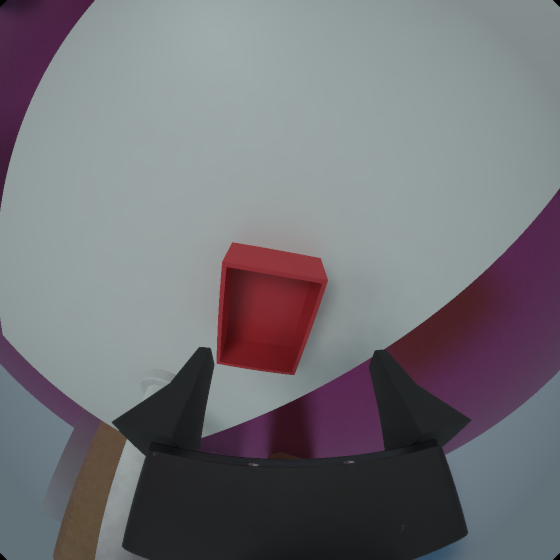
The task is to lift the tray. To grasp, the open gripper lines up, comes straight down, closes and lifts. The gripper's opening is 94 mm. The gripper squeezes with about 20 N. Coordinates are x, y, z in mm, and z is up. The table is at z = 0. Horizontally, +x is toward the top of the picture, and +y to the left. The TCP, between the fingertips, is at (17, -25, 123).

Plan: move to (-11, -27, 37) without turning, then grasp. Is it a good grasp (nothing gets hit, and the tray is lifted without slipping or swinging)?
Yes.

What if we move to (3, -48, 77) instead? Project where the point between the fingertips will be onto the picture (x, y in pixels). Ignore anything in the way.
(321, 327)

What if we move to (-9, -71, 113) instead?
(358, 372)
